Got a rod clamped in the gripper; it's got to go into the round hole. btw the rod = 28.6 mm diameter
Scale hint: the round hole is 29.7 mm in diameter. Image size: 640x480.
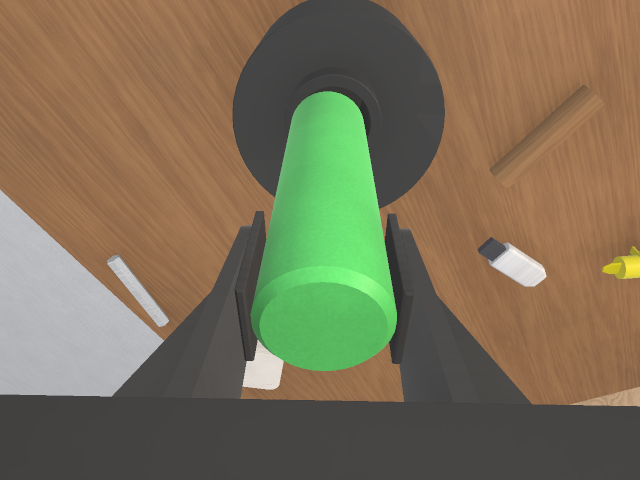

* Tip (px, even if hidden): (327, 126)
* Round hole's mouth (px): (333, 125)
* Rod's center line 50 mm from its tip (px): (326, 188)
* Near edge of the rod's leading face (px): (327, 95)
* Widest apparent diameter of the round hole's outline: 75 px
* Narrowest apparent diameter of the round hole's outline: 73 px
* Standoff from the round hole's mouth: 0.5 mm
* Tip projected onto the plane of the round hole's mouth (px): (327, 126)
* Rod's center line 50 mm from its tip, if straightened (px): (326, 187)
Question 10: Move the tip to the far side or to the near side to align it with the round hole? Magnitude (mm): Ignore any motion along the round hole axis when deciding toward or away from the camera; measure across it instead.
Near side, 0.5 mm
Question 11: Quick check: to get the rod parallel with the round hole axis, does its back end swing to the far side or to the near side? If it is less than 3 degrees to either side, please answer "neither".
neither
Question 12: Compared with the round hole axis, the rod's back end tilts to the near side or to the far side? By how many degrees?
0 degrees
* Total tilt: 0 degrees
